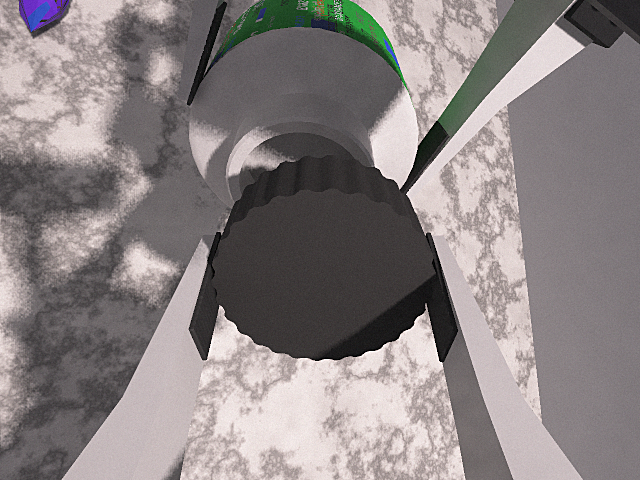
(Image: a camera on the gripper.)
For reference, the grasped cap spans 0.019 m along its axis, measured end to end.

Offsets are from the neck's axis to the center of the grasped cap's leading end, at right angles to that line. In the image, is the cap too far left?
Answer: No
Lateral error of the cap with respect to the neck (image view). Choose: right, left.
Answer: Right
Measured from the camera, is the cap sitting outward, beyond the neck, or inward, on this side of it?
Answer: Outward
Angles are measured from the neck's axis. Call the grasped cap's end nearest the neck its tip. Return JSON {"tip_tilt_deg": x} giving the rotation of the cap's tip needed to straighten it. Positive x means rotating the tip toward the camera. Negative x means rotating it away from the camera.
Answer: {"tip_tilt_deg": 11}
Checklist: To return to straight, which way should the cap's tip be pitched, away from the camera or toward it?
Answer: The tip should be pitched 11° toward the camera.
